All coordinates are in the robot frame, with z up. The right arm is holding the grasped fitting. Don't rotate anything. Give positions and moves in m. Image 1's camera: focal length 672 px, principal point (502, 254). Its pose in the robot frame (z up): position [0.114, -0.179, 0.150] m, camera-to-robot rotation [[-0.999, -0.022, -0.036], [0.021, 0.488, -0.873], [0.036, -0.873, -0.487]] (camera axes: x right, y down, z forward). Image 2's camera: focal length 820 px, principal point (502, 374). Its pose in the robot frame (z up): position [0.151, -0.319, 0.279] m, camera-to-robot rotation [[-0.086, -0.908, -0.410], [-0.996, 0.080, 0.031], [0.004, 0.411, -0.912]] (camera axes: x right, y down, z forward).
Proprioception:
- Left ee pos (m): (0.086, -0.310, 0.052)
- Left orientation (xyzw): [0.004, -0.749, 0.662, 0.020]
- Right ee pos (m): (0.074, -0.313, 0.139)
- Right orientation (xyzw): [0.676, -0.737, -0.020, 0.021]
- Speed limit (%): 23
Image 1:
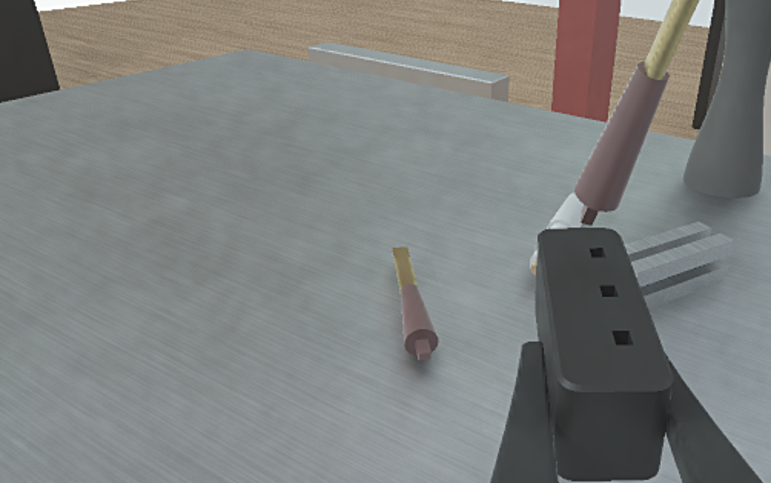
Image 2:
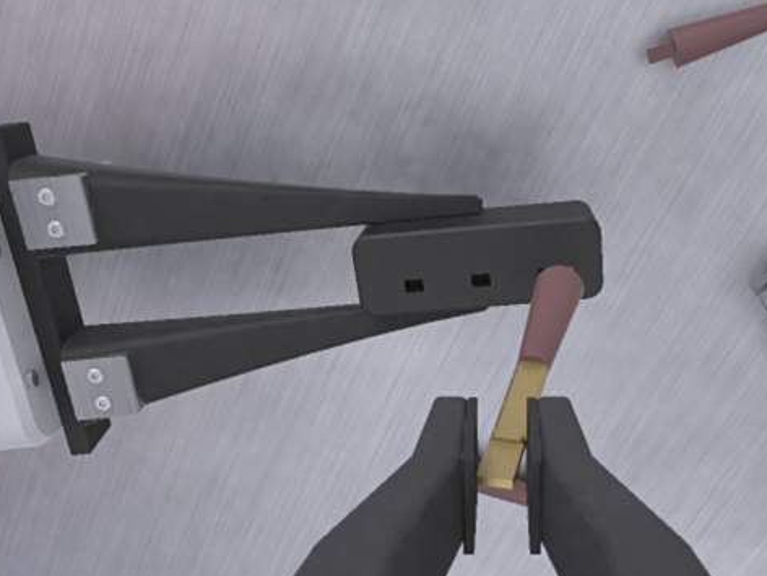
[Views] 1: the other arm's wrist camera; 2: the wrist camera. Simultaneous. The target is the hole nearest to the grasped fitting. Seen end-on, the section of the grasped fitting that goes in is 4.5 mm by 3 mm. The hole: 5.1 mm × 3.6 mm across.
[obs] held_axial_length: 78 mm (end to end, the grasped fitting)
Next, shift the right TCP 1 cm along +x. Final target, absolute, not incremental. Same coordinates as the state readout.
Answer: (0.084, -0.313, 0.139)
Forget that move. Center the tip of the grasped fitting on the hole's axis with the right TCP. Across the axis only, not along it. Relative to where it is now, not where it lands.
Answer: (-0.003, 0.004, 0.000)
